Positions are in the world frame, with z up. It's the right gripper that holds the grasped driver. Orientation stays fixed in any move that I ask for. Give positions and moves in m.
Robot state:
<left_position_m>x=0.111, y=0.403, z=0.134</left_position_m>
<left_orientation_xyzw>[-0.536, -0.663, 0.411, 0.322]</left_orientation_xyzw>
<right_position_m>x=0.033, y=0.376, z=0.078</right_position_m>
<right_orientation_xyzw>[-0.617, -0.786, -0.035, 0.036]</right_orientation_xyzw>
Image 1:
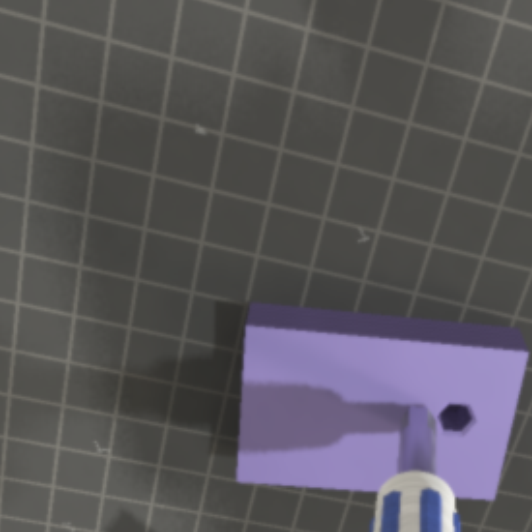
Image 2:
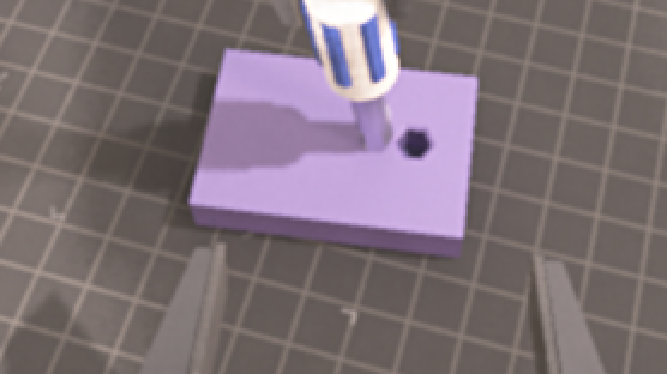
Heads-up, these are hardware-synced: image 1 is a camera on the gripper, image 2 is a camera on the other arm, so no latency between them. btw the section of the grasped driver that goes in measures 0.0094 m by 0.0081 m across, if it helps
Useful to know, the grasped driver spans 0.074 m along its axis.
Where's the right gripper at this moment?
x=0.033, y=0.376, z=0.078
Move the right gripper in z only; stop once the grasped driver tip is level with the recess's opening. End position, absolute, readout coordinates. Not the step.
x=0.033, y=0.376, z=0.077
